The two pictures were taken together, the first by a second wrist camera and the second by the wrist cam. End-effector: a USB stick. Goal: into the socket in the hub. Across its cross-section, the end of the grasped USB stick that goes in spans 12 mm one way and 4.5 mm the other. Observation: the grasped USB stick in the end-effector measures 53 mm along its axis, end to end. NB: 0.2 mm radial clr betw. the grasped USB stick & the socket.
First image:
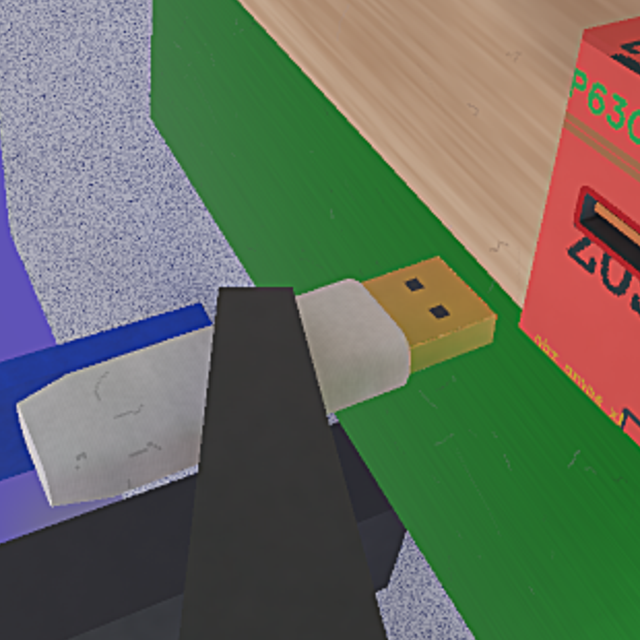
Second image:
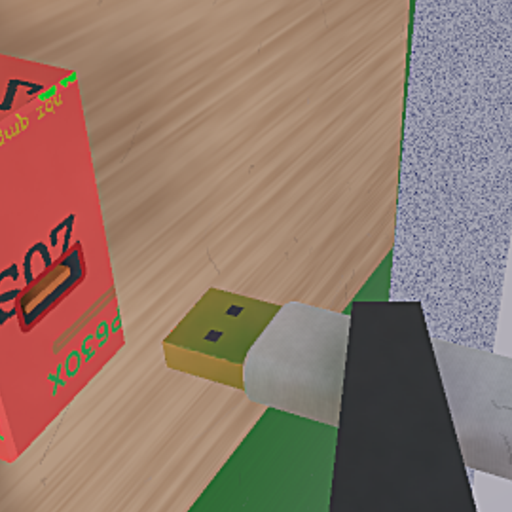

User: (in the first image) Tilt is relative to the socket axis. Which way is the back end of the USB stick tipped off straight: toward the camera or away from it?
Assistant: The back end is tipped away from the camera.

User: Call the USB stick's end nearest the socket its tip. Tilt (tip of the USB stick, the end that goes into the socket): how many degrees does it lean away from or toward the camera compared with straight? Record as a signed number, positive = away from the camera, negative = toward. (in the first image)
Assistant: -2°

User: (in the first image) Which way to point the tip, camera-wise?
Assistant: Away from the camera.

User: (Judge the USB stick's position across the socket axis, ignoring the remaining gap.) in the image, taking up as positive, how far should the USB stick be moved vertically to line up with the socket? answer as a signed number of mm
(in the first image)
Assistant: +2 mm

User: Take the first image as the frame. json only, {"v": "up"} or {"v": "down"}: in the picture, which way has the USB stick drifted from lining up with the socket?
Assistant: {"v": "down"}

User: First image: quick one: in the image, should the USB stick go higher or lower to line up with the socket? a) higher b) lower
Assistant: a

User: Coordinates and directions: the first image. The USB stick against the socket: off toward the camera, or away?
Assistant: away
